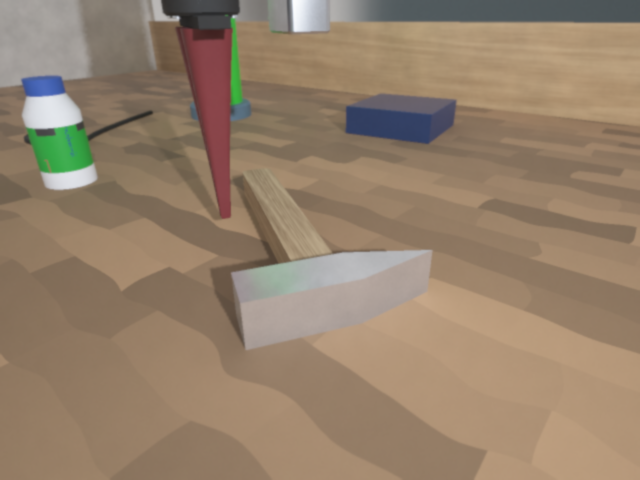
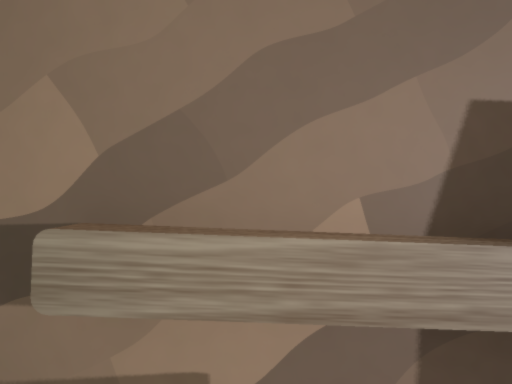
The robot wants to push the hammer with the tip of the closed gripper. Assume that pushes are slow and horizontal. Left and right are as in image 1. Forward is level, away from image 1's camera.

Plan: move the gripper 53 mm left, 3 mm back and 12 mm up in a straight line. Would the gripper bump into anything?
No
